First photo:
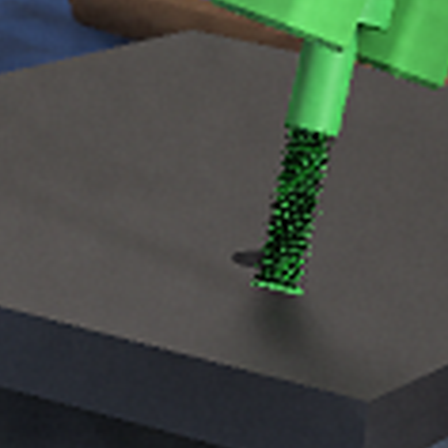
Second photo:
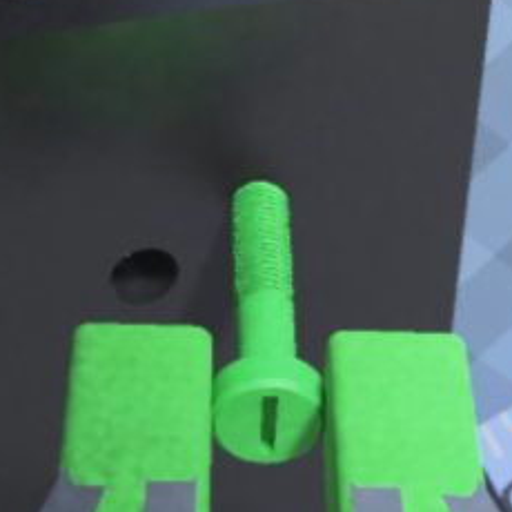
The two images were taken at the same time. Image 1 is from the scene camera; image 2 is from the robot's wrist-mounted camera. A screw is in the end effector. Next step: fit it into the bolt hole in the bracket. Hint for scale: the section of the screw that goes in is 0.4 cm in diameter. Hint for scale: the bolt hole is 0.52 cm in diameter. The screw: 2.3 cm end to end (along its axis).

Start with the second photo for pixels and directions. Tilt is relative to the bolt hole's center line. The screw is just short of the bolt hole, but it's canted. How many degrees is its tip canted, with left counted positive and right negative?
-15.4°
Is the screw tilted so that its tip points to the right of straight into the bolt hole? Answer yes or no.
yes
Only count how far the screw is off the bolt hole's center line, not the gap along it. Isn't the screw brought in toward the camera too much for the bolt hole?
Yes
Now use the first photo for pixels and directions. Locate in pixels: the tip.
(275, 289)
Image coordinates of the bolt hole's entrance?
(265, 260)
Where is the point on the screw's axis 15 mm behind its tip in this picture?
(320, 86)
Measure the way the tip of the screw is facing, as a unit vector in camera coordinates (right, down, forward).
[-0.21, 0.98, -0.02]
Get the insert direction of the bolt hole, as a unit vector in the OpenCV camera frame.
[-0.12, 0.96, 0.24]
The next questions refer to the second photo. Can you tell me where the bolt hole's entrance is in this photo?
(144, 276)
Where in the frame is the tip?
(259, 202)
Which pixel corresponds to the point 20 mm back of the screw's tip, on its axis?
(267, 398)
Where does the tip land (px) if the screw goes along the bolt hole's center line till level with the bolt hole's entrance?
(256, 197)
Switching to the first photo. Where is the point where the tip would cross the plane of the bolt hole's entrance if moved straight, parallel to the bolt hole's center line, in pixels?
(275, 298)
